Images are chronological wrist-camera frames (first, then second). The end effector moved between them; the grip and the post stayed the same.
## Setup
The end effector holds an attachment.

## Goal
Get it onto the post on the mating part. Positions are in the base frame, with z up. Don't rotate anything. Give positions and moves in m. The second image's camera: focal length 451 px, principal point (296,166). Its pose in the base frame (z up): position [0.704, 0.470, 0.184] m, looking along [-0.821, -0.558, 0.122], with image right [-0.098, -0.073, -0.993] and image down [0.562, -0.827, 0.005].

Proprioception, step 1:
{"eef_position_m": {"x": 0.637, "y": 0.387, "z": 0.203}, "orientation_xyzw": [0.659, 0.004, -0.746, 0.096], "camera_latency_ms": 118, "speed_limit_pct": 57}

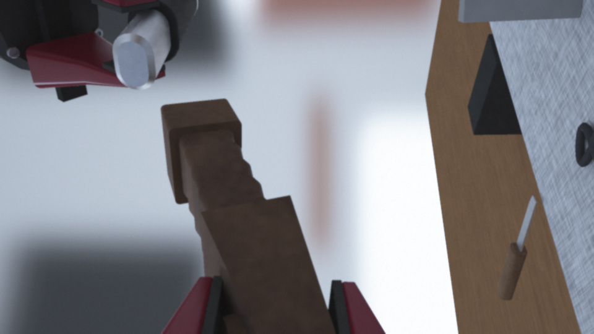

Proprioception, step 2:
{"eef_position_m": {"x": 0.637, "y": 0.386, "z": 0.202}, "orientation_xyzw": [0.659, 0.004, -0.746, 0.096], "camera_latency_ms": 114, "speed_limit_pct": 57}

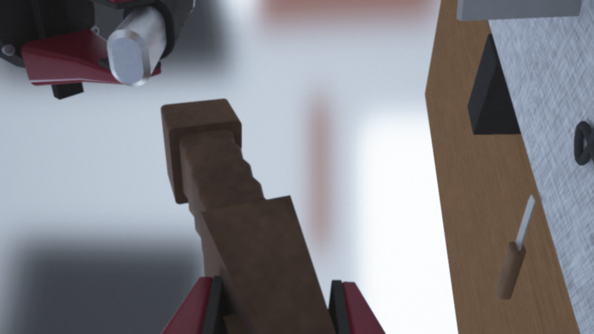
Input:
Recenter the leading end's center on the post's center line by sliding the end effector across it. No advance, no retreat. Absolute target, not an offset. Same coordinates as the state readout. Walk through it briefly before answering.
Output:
Now at {"x": 0.637, "y": 0.386, "z": 0.202}
Move by {"x": 0.003, "y": 0.030, "z": 0.017}
x: 0.637 + 0.003 = 0.640
y: 0.386 + 0.030 = 0.416
z: 0.202 + 0.017 = 0.219
So: {"x": 0.640, "y": 0.416, "z": 0.219}

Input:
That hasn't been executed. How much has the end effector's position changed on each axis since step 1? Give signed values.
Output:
{"x": 0.000, "y": -0.001, "z": -0.001}
